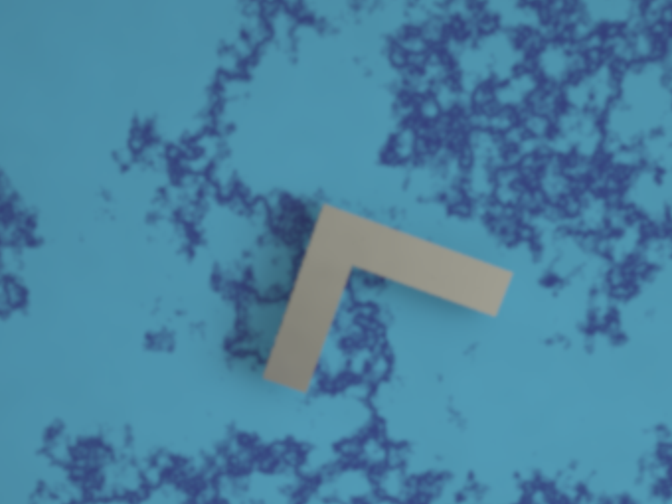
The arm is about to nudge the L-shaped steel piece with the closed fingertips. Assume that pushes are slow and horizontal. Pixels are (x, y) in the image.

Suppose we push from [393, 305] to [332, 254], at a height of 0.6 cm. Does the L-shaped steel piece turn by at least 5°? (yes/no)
no
